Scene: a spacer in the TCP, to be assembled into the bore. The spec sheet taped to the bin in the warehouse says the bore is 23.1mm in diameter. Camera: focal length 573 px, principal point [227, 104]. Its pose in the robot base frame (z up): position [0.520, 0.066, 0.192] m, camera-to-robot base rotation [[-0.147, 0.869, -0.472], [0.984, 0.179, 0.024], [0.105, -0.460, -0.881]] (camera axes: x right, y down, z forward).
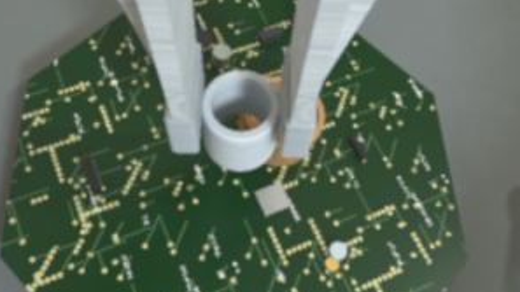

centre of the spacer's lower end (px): [240, 137]
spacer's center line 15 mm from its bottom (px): [240, 115]
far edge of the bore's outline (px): [294, 83]
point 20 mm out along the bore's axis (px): [297, 81]
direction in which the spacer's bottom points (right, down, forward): [0.01, 0.46, 0.89]
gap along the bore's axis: 7.3 mm
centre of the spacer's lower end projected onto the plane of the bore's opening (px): [237, 146]

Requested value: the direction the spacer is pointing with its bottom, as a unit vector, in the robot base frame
[-0.02, 0.11, -0.99]

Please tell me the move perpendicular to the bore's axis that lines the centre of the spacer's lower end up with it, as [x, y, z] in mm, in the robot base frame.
[-15.6, 13.6, 0.0]

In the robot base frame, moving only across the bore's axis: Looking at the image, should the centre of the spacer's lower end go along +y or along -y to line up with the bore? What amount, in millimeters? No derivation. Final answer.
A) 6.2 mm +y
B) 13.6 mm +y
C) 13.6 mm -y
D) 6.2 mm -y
B

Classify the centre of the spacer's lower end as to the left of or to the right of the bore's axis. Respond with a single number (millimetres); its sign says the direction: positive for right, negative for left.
-10.2

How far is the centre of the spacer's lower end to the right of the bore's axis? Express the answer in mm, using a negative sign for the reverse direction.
-10.2

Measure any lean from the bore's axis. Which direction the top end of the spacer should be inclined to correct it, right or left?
It should be inclined to the right.

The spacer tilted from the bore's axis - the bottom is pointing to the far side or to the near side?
far side

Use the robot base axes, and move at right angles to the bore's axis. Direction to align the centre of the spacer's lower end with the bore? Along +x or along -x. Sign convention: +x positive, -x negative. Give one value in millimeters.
-15.6

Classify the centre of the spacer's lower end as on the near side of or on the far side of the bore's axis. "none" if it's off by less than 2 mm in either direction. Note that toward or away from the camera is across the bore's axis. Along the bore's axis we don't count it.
near side

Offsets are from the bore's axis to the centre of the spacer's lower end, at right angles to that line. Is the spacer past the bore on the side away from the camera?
No
